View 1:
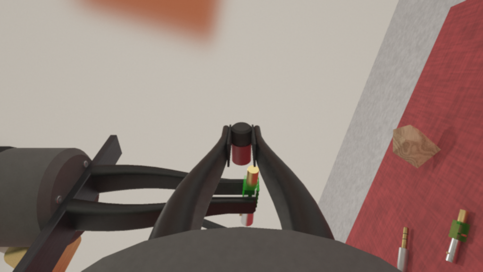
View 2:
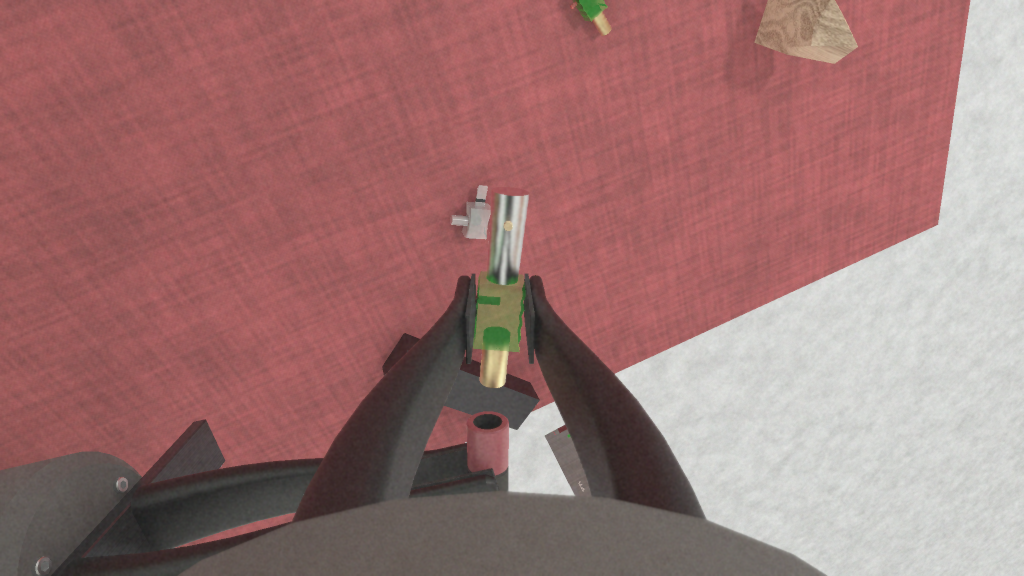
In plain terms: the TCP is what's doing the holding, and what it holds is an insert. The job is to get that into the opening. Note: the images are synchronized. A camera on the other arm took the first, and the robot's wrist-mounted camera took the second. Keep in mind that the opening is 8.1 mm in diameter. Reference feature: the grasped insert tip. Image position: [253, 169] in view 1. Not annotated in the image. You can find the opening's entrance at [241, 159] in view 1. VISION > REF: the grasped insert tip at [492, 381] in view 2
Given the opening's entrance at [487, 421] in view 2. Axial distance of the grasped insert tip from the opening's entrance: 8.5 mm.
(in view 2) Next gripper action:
Swing the insert's tail end 5 degrees left and 4 degrees away from the camera, pivoting on its tip. Shift the insert 1.4 mm left and 7.4 mm toward the camera. Then push it straight in.
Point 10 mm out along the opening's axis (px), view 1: [241, 172]
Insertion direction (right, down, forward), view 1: [0.00, -0.83, -0.55]
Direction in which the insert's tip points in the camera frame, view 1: [0.06, -0.78, -0.62]
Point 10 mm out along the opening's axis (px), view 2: [487, 389]
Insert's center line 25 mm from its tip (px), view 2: [500, 301]
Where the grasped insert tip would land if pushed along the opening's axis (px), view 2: [492, 407]
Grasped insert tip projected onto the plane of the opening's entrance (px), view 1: [253, 158]
